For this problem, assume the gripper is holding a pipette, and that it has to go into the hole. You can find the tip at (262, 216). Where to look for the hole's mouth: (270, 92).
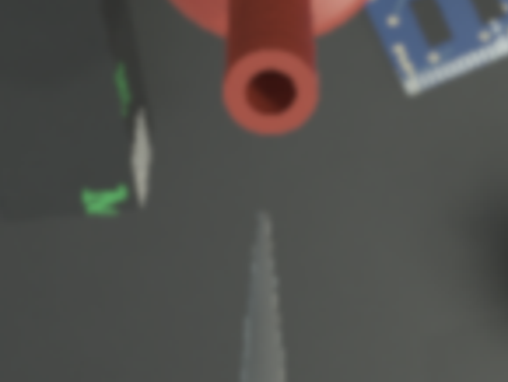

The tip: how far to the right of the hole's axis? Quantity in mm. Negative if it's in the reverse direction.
-1.1
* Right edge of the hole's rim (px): (297, 92)
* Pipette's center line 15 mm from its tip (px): (262, 286)
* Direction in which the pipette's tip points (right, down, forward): [0.00, -0.57, 0.82]
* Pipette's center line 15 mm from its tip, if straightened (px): (262, 286)
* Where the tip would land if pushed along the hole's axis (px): (262, 84)
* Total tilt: 0°
